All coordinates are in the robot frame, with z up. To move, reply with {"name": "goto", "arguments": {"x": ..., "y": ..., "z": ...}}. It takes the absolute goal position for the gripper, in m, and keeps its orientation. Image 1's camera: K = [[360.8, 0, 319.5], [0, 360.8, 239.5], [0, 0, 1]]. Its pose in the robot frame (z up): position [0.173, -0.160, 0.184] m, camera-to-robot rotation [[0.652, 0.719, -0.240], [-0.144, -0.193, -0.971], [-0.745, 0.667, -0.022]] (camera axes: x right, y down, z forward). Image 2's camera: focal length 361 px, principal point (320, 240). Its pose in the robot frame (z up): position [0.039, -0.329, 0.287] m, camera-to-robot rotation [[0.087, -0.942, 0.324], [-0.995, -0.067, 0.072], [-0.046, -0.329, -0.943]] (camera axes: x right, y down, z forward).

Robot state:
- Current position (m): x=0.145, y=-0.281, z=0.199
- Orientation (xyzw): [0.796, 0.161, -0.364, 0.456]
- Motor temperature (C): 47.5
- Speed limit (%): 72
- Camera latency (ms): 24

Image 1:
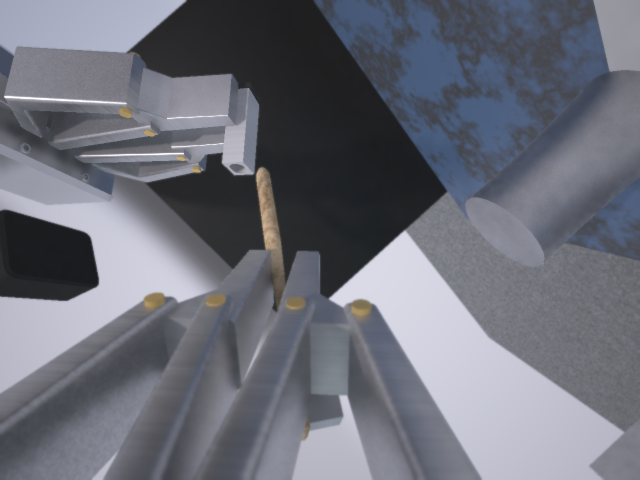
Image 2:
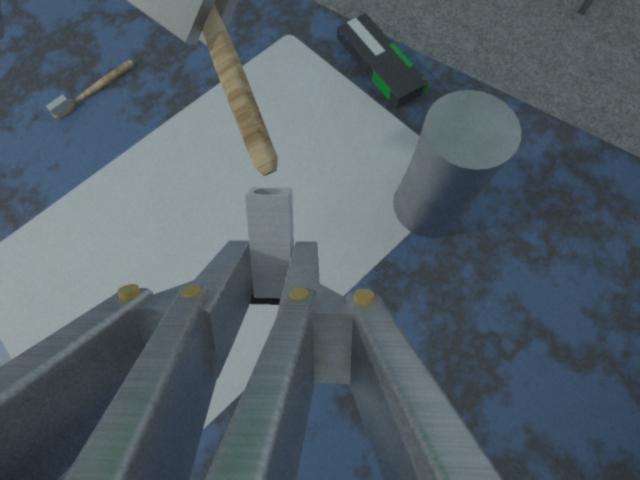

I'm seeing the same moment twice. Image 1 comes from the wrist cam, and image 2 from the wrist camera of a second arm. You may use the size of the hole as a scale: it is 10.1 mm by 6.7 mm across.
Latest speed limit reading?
72%
